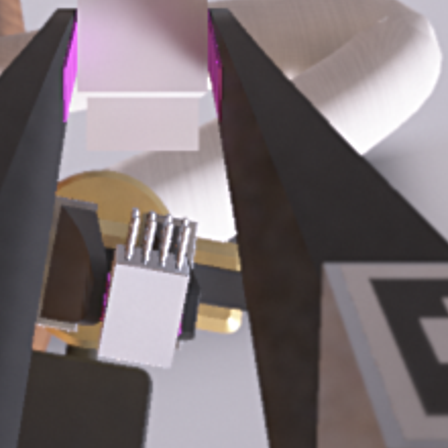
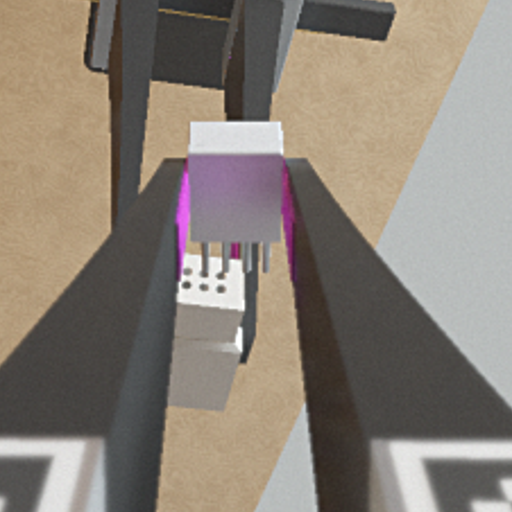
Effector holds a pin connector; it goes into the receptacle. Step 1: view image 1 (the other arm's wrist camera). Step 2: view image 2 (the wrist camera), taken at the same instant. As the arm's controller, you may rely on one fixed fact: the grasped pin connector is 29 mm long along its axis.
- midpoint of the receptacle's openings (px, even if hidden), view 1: (142, 137)
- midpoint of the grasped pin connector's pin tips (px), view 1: (160, 217)
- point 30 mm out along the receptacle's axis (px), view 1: (142, 292)
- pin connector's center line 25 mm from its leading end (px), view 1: (137, 331)
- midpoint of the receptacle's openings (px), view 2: (194, 279)
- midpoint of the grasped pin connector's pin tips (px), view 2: (235, 262)
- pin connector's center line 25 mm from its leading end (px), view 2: (235, 156)
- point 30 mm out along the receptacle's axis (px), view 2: (221, 169)
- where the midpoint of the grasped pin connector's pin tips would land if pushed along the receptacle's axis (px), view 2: (213, 345)
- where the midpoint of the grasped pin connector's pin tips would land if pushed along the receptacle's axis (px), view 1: (161, 109)
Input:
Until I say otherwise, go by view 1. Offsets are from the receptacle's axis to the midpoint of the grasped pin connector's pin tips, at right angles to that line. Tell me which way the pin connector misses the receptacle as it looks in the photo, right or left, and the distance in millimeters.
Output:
Right, 4 millimeters
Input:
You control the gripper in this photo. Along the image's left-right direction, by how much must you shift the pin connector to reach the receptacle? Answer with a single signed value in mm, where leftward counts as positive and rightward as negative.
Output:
+4 mm
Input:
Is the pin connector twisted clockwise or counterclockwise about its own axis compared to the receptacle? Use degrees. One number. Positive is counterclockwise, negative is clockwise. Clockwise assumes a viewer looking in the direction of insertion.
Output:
-0.7
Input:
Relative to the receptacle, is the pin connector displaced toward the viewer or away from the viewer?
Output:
Away from the viewer
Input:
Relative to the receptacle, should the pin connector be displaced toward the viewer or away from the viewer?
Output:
Toward the viewer
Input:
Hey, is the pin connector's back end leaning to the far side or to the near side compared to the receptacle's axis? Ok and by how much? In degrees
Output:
far side, 0.2 degrees
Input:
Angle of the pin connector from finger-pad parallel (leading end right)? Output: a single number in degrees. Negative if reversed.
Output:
0.0
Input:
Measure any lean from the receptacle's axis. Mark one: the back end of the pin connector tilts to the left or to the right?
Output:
left
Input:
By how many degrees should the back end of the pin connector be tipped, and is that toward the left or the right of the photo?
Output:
10.9°, toward the right.
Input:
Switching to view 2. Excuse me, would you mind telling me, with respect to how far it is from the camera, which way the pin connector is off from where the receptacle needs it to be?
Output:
Too near the camera
